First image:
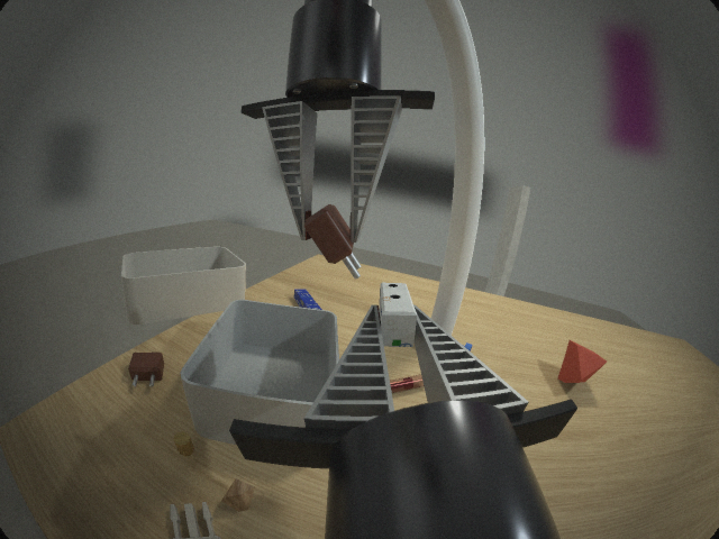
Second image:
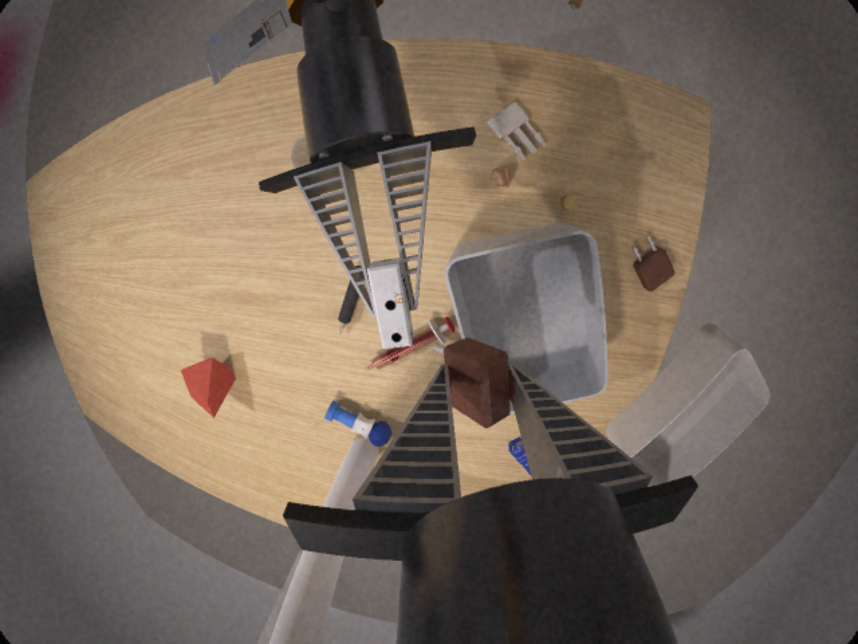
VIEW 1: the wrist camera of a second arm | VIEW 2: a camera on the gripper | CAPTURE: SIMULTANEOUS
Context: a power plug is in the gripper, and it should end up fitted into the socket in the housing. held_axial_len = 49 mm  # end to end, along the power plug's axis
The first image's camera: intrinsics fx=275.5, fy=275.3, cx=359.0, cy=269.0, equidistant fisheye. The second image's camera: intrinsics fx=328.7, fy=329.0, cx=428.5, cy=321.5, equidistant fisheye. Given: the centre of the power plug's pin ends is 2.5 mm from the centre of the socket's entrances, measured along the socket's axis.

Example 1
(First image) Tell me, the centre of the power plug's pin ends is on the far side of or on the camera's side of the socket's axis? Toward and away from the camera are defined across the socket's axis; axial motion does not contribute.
Far side

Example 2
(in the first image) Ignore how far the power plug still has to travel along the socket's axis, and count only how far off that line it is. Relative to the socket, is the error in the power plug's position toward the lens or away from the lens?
Away from the lens

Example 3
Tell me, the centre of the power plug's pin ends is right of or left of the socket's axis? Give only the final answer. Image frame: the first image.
Left

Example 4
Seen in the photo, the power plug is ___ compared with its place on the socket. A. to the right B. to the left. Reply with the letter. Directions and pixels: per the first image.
B

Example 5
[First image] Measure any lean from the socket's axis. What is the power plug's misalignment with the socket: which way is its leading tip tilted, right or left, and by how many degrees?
Right, 33 degrees

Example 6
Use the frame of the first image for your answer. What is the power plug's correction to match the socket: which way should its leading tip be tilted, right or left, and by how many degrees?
Left, 33 degrees
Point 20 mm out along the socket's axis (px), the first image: [396, 257]

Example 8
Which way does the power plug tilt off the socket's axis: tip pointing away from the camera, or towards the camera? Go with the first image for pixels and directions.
Away

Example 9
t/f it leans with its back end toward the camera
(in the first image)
true
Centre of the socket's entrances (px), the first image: [394, 290]
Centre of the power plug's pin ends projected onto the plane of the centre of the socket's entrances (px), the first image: [358, 276]

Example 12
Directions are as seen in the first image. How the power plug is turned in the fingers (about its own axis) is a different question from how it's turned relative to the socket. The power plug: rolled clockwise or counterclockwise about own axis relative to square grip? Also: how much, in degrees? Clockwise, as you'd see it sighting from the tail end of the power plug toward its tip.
Counterclockwise, 10°
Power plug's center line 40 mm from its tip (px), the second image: [487, 387]
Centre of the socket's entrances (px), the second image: [393, 321]
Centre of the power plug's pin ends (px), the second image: [440, 362]
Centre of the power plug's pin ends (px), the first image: [358, 272]
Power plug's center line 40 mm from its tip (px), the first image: [325, 222]
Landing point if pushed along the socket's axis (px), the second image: [439, 360]
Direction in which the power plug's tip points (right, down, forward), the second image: [-0.53, -0.20, 0.82]

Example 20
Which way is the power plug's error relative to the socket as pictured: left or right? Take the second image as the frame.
Right

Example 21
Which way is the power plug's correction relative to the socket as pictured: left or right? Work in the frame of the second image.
Left

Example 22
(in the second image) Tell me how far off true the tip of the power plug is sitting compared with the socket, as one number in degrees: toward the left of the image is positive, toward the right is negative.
32°

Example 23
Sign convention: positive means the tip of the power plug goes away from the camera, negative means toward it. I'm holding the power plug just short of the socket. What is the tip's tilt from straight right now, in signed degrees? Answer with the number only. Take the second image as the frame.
12

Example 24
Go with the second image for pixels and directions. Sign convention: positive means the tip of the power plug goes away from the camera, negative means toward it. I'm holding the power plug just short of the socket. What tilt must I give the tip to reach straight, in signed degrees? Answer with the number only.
-12
